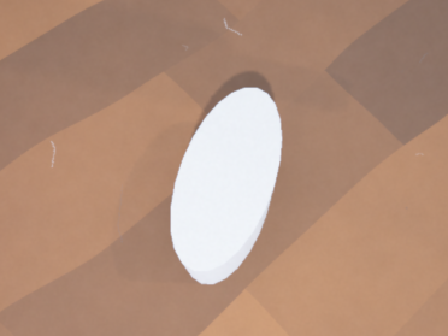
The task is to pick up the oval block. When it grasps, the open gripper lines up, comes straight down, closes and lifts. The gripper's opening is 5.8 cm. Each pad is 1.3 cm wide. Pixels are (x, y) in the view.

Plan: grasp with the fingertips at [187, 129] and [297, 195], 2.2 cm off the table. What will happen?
It's held firmly, and lifts cleanly.
